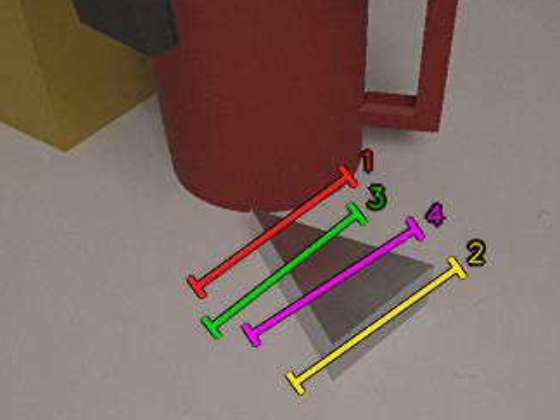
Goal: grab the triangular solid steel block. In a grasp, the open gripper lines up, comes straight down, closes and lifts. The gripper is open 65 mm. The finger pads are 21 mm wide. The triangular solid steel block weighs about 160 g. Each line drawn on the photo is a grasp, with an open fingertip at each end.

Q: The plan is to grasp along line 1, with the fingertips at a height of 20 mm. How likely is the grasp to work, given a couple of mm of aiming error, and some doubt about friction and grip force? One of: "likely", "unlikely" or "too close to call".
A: unlikely
